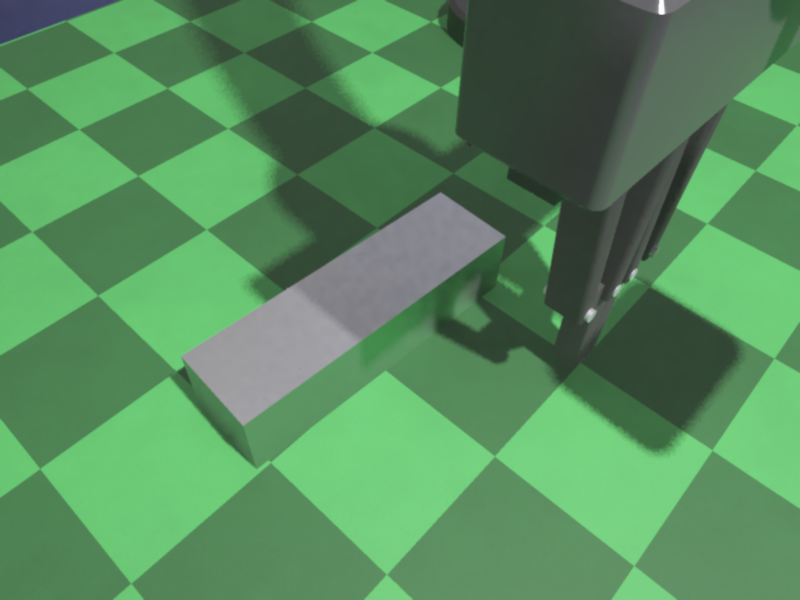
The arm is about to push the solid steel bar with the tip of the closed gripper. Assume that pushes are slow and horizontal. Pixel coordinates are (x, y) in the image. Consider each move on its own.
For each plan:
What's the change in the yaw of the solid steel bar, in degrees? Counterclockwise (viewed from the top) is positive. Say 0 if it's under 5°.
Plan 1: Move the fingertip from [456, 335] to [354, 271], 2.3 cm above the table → 27
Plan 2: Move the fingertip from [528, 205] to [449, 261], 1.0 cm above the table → 0
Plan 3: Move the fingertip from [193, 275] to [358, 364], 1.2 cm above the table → 29
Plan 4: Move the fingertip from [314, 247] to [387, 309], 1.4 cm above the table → -16
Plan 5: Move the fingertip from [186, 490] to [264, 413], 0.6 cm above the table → 0
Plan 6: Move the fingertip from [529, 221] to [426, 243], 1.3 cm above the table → 9
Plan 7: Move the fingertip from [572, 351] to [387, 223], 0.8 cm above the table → 42
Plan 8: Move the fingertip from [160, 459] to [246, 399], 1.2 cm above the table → 0
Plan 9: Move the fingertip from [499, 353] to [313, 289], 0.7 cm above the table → 29
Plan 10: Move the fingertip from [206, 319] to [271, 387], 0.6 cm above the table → 17
